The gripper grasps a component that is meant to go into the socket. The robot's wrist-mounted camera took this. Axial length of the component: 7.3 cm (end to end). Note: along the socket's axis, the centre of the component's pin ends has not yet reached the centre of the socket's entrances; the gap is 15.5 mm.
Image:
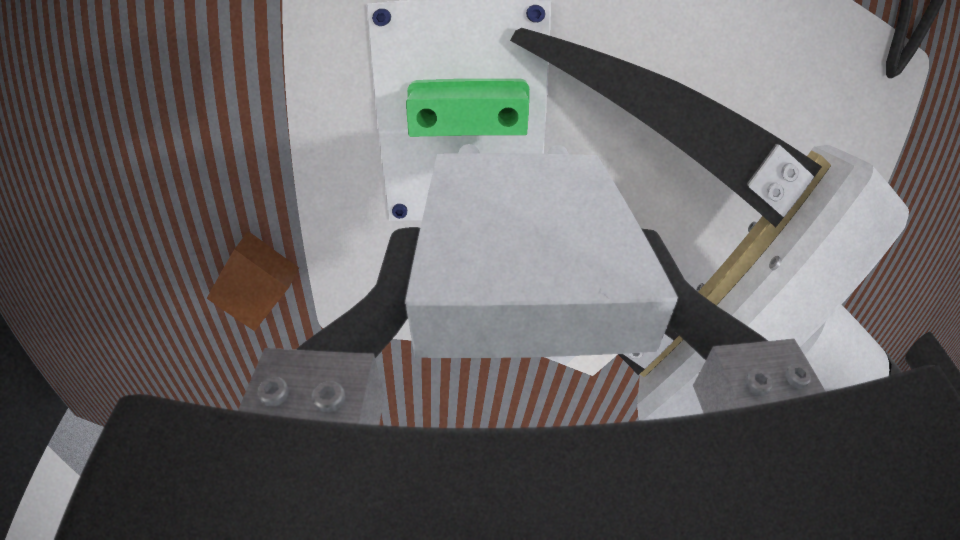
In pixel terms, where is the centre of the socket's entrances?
[467, 117]
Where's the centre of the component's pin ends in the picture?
[513, 153]
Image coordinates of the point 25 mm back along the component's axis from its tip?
[520, 190]
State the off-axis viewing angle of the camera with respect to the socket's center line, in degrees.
17
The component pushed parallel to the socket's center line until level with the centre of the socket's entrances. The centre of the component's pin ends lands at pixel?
[510, 135]
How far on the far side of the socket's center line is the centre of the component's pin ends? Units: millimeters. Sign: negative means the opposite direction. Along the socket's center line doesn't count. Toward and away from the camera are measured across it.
+7.4
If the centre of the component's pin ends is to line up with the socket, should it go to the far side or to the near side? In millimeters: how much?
7.4 mm to the near side
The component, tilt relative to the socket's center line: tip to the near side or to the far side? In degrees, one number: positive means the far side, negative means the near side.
0
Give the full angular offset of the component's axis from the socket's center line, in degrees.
0
